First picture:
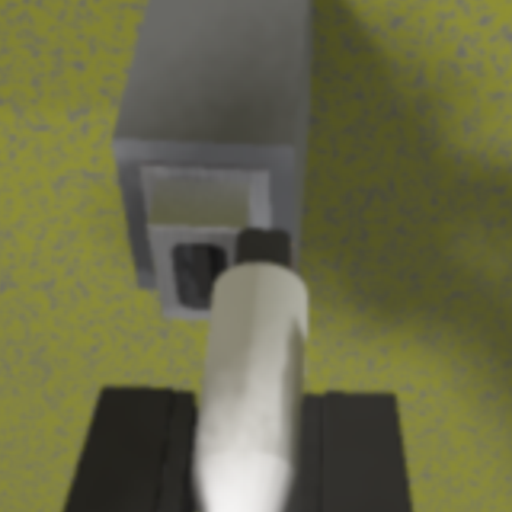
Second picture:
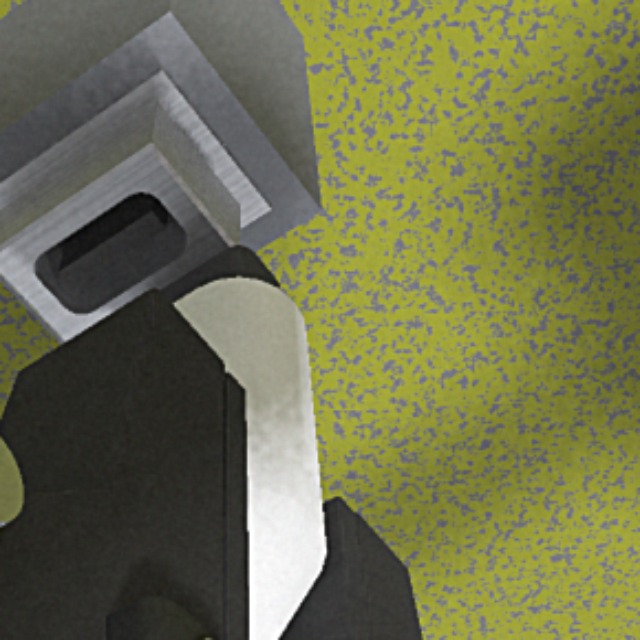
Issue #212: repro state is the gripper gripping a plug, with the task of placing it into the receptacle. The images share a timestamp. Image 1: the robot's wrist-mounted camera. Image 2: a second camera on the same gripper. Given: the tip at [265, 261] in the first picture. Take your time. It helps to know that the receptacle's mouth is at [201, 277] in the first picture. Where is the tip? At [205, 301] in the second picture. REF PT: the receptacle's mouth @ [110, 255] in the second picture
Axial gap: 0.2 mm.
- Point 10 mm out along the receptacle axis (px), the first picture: [191, 340]
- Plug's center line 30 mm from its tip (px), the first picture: [248, 473]
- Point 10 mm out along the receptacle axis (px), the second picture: [99, 319]
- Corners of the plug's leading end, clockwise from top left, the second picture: [123, 311], [243, 236], [288, 292], [170, 363]
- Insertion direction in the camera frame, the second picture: [0.00, -0.56, 0.83]
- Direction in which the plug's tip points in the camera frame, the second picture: [-0.01, -0.58, 0.82]
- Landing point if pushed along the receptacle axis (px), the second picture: [205, 300]
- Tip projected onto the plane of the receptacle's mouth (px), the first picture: [265, 260]

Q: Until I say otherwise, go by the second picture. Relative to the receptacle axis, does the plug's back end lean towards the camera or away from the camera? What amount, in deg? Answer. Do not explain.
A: Away, 1 deg

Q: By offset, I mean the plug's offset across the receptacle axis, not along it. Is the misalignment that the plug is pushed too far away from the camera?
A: Yes

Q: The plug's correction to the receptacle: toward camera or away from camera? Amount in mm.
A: Toward camera, 3 mm.

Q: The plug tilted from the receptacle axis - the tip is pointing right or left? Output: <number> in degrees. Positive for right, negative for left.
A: -1

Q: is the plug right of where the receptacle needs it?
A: yes

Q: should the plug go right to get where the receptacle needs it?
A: no

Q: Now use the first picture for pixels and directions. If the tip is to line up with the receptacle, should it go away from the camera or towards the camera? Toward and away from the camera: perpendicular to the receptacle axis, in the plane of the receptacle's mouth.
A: Away
